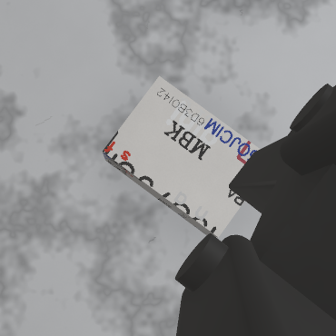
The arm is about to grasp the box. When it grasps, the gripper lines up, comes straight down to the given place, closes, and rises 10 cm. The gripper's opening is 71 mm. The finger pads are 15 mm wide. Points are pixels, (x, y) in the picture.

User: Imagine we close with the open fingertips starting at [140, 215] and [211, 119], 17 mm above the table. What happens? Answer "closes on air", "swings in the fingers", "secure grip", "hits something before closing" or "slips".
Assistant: secure grip
